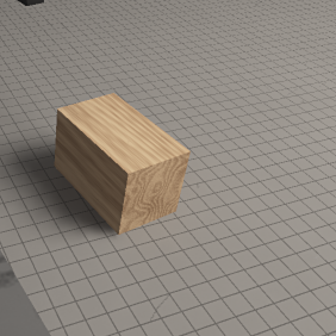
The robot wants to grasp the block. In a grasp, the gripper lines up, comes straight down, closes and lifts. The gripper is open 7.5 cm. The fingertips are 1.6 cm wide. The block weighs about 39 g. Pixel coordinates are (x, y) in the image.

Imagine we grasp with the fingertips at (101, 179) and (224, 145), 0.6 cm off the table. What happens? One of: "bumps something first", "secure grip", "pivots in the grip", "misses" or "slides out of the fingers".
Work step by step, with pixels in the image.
Way in: a finger hits the block at (115, 141).
Answer: bumps something first
